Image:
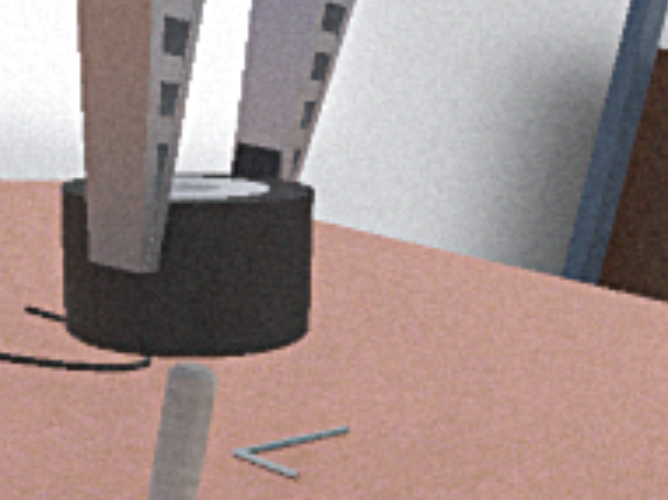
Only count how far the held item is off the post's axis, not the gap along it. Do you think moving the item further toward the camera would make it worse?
Yes
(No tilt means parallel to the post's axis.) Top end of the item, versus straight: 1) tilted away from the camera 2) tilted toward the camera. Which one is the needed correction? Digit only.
1
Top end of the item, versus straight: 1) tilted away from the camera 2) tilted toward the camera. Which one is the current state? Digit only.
2
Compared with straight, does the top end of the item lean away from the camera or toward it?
toward
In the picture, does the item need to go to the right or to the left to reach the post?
It needs to go to the right.
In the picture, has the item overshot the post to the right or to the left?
It has overshot to the left.
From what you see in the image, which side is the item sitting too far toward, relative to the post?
The left
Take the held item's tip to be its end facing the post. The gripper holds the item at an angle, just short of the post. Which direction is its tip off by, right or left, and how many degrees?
Right, 9 degrees
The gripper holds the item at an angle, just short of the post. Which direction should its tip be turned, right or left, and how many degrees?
Left, 9 degrees
